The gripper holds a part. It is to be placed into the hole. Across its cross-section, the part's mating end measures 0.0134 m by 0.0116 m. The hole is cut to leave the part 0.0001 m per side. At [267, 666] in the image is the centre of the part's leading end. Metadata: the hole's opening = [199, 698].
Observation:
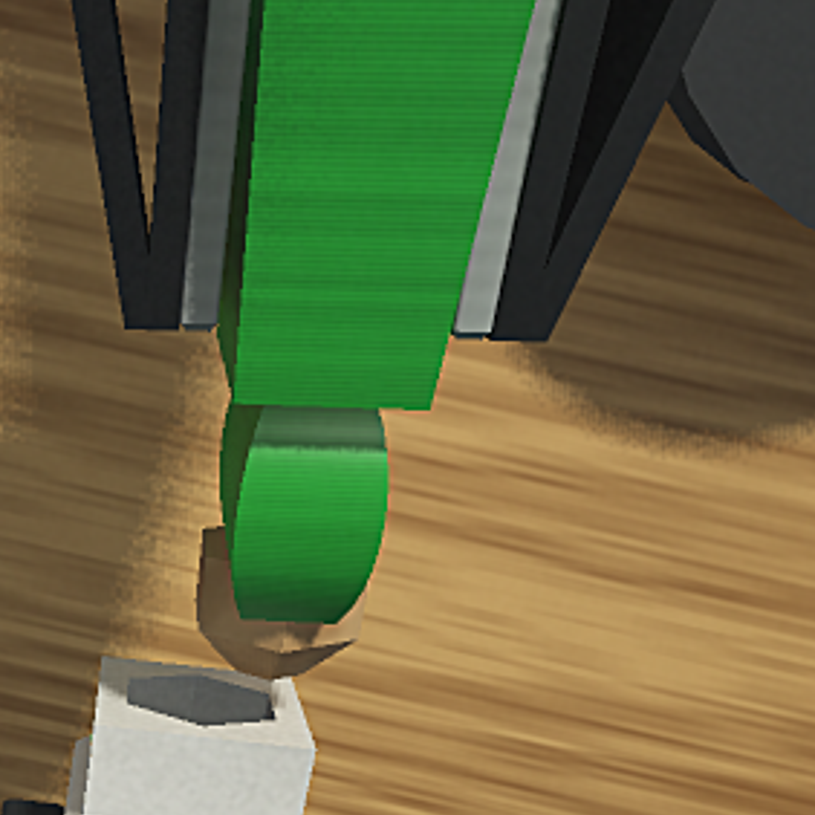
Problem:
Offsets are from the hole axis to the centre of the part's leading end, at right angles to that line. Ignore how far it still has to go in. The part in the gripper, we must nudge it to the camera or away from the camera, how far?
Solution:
Away from the camera, 3 mm.
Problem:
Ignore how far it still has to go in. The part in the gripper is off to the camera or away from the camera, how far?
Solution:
To the camera, 3 mm.
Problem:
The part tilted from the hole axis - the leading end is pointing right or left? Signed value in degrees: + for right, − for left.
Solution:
2
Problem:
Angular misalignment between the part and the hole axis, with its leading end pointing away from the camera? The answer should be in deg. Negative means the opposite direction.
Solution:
6
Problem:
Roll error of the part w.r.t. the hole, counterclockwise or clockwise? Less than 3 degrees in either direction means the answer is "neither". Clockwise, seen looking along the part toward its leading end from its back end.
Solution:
neither
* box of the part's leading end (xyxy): [235, 653, 299, 679]
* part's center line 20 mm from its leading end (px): [306, 391]
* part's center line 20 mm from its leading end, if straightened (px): [319, 387]
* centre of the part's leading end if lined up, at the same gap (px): [208, 647]
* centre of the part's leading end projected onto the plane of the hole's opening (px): [257, 718]
